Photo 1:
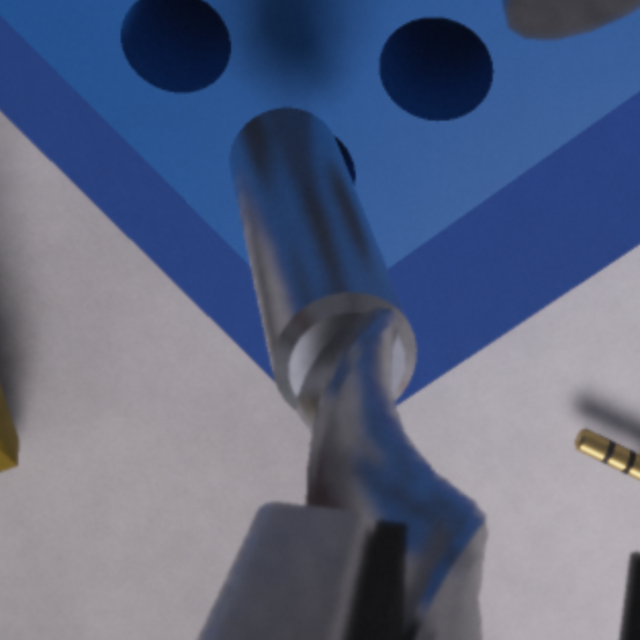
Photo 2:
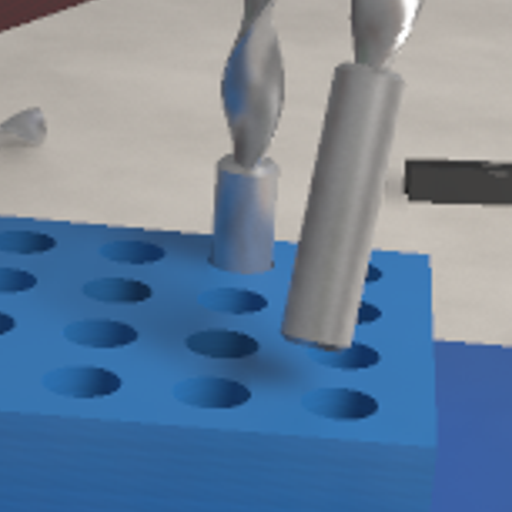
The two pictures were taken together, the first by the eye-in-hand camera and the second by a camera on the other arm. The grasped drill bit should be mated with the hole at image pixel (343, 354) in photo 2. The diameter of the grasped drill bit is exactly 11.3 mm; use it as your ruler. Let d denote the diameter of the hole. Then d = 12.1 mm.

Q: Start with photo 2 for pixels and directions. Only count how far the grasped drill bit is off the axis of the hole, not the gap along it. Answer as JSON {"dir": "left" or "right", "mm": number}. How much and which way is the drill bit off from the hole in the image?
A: {"dir": "left", "mm": 4.8}
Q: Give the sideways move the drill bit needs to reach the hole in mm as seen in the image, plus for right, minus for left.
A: +4.8 mm
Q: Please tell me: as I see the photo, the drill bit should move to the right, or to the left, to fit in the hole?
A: To the right
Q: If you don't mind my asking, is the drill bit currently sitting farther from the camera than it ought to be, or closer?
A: closer
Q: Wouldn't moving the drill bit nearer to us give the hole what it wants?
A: No
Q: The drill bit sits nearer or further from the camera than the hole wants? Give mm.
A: Nearer, 15.9 mm.
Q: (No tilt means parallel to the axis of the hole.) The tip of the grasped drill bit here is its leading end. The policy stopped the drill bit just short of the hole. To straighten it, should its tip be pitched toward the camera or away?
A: Its tip should be pitched away from the camera.
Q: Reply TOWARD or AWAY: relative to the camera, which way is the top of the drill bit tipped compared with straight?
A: AWAY
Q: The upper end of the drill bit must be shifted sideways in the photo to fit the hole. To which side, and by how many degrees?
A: Left, 6.9°
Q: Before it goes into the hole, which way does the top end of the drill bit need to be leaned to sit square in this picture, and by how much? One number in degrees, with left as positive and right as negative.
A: 6.9°
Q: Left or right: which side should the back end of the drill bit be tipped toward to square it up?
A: Left
